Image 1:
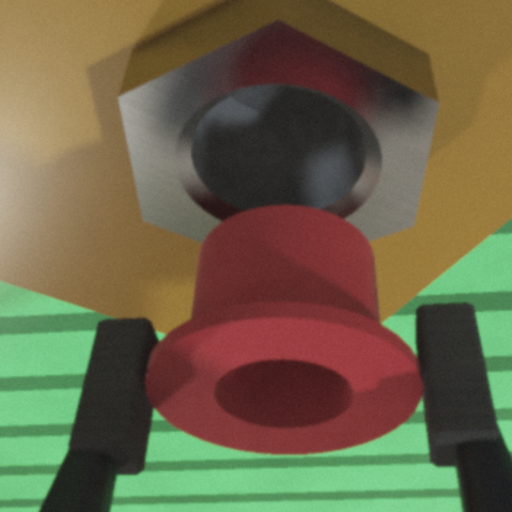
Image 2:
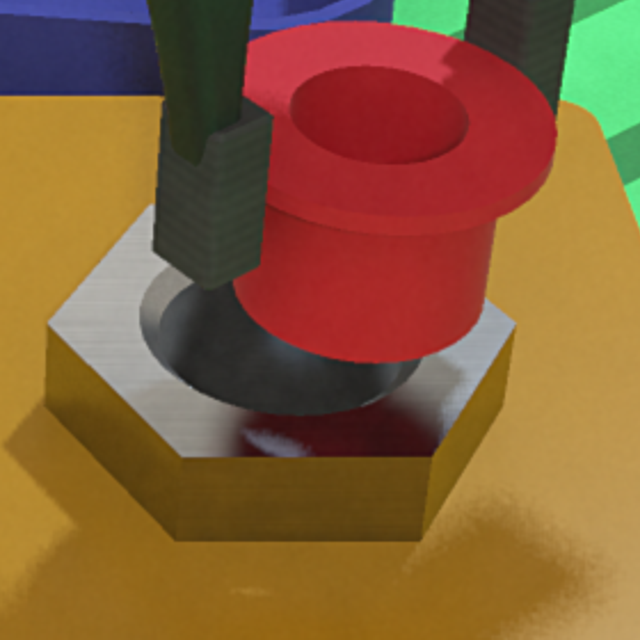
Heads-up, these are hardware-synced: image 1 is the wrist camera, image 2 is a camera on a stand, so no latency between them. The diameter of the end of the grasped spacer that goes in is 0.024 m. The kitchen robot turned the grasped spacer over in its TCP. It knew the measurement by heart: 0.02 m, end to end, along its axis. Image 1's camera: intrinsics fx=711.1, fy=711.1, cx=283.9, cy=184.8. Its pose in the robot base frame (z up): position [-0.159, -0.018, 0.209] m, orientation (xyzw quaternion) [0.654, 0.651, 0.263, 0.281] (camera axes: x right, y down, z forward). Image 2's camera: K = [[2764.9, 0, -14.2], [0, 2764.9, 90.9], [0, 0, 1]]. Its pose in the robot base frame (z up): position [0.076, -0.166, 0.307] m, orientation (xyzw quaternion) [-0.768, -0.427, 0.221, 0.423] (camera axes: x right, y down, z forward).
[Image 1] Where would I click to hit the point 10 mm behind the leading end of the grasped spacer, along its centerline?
(285, 327)
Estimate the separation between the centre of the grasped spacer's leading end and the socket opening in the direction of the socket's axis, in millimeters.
10.1
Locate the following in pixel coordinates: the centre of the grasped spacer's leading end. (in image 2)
(358, 284)
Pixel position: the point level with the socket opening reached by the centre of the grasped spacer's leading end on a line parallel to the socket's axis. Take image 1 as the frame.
(287, 210)
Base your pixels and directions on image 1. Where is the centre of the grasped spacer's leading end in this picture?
(286, 264)
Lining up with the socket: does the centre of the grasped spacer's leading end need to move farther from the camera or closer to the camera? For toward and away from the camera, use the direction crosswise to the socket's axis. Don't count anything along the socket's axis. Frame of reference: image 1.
Closer
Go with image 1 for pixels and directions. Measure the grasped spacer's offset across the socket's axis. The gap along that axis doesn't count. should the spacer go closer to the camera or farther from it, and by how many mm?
closer to the camera, 8.8 mm
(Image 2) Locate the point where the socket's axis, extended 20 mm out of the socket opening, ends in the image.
(299, 157)
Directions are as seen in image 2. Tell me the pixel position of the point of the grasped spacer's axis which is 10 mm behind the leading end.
(368, 198)
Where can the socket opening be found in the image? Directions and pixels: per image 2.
(282, 323)
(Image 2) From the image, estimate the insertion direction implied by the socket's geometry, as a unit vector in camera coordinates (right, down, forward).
[-0.02, 0.84, 0.54]
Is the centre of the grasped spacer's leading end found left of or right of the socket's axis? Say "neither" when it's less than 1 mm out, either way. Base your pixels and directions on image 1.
Right
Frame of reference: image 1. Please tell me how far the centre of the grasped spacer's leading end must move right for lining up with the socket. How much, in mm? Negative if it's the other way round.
-1.6
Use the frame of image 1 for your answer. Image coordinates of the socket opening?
(278, 167)
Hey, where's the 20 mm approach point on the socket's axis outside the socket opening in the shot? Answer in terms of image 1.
(273, 284)
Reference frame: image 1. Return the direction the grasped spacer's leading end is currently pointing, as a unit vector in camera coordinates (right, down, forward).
[0.02, -0.71, 0.70]
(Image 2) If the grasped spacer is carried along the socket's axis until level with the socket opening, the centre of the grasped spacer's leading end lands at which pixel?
(348, 366)
